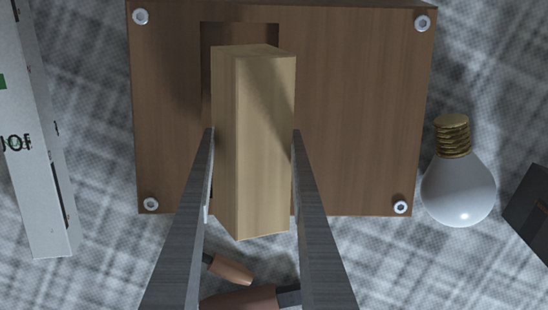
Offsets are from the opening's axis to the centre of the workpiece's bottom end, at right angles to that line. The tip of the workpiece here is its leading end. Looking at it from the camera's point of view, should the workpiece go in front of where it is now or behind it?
front

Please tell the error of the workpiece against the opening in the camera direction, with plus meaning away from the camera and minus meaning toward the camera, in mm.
+1.4 mm

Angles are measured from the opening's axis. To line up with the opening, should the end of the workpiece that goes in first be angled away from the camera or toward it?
toward

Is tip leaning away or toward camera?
away

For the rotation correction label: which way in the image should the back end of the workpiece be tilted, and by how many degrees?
Left, 24°
